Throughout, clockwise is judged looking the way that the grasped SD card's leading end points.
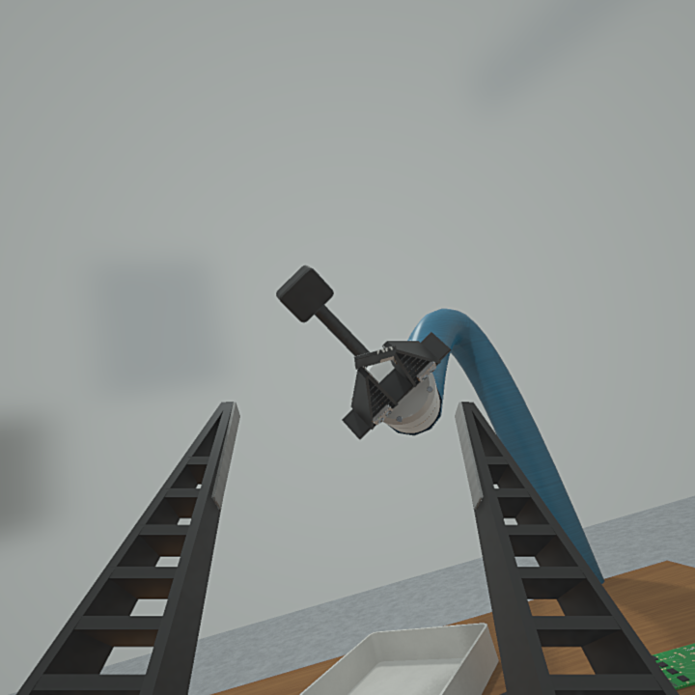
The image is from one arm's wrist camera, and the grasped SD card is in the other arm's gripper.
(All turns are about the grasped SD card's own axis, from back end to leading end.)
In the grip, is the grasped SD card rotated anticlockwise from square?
Yes

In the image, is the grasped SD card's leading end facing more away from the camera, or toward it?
Toward
